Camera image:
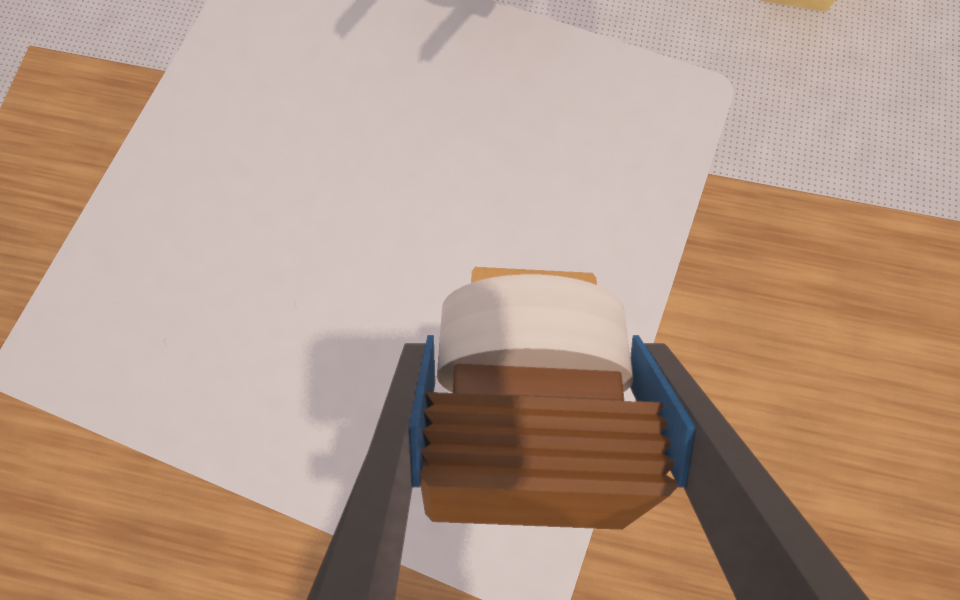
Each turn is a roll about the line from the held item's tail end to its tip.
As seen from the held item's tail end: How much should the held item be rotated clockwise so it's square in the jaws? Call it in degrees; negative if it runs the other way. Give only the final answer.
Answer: -3

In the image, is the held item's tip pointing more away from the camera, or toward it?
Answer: away

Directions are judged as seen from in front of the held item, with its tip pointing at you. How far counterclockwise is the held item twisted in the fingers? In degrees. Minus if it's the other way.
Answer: 3
